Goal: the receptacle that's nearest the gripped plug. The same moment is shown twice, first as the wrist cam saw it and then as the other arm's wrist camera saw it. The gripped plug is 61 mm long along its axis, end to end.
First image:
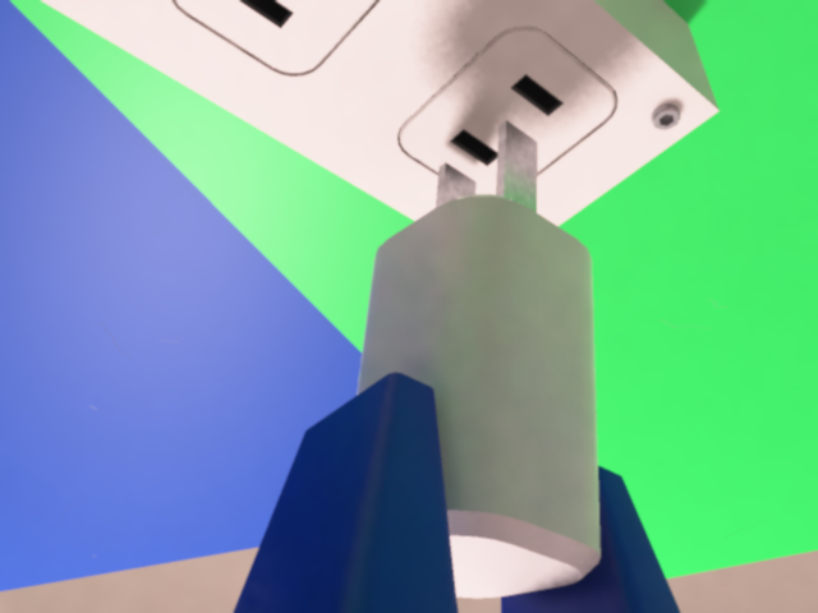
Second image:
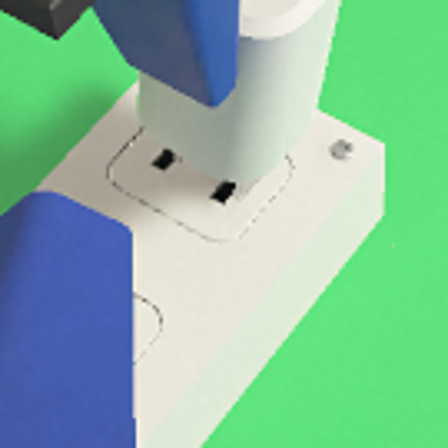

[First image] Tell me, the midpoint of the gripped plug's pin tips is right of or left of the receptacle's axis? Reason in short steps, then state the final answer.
Tip at (487, 152), receptacle at (505, 122)
Gap along the axis ≈ 3.1 mm
Pushed straight in, it lands at (485, 138)
Its miss has a component of 21.4 px left
Scale that way ≈ 6.8 px/mm
Offset = 21.4 / 6.8 = 3.1 mm
Answer: left

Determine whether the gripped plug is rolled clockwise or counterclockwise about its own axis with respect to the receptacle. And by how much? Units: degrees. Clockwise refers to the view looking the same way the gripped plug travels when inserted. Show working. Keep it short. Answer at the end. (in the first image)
Across its tip, its midline runs from (471, 142) to (502, 162)
Matched to the receptacle, that would run from (471, 142) to (502, 162)
So it's rolled about 0°
Answer: 0°

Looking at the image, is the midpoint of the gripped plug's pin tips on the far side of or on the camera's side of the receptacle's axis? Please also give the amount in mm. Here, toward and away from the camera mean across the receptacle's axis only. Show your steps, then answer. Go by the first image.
The first image: tip at (487, 152), receptacle at (505, 122)
The second image: tip at (217, 169), receptacle at (200, 169)
Let g be the gap along the axis, d the offset away from the first image's camera, and s the offset to the right in the first image
s ≈ -3.1 mm
In the first image it looks 3.9 mm out along the axis: 0.64 g + 0.77 d + 0.01 s = 3.9
In the second image it looks 3.0 mm across the axis (right is positive): 0.99 d - 0.14 s = 3.0
Solving: g = 3.0 mm, d = 2.6 mm
Answer: far side, 2.6 mm

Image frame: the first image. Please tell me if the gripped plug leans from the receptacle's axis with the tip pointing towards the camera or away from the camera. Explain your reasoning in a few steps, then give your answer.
If it were straight, the gripped plug would be seen about 42° from end-on
It's seen about 49° from end-on
Its tail end leans 49 - 42 = 7° away from the camera, so its tip points towards the camera
Answer: towards

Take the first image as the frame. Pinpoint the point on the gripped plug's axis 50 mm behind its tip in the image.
(470, 475)

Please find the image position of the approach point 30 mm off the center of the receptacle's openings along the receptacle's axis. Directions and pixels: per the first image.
(524, 278)

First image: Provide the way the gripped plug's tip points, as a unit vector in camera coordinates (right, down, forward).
[0.09, -0.85, 0.52]

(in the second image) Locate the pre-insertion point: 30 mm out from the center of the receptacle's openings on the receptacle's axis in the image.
(187, 59)

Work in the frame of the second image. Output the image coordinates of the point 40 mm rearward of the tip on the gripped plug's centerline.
(237, 33)

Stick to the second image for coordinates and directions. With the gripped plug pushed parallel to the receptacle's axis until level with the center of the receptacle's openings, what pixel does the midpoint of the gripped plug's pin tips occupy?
(218, 180)

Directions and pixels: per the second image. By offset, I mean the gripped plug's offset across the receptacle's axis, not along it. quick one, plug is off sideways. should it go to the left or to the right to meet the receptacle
to the left
